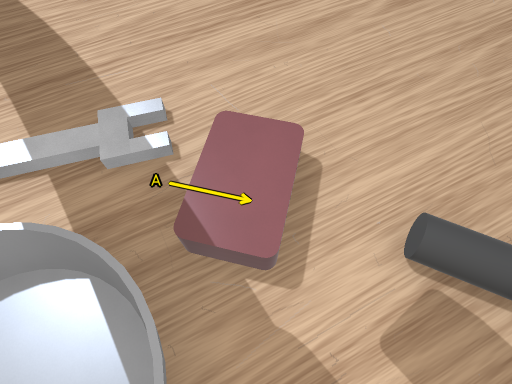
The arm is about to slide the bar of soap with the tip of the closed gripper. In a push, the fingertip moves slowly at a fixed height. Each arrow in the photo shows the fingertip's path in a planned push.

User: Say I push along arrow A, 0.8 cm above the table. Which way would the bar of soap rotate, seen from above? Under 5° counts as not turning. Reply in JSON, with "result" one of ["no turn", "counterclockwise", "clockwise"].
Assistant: {"result": "counterclockwise"}
